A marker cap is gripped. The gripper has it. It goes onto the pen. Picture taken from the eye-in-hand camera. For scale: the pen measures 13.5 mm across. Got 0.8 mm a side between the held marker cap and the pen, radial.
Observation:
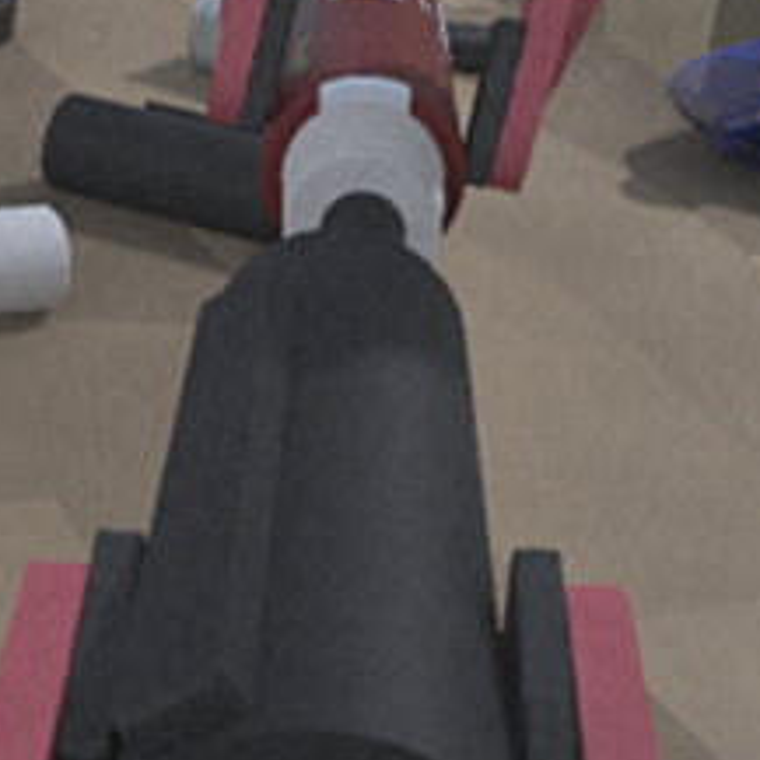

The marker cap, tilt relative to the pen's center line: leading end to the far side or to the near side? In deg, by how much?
0°
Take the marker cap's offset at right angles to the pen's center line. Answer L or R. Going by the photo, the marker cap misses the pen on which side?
L
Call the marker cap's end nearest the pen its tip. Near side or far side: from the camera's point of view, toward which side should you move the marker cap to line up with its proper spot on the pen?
Near side
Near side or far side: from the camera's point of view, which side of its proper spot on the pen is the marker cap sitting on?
Far side
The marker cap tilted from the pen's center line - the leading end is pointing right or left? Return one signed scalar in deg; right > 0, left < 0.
0
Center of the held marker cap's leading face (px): (337, 346)
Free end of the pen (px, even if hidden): (361, 273)
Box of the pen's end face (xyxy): [334, 247, 389, 299]
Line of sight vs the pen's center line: 21°
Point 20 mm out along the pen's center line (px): (360, 388)
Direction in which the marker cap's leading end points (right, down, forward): [0.03, -0.27, 0.96]
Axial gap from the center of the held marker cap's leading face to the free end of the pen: 0.0110 m
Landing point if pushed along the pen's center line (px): (340, 286)
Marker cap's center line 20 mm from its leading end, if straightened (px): (331, 483)
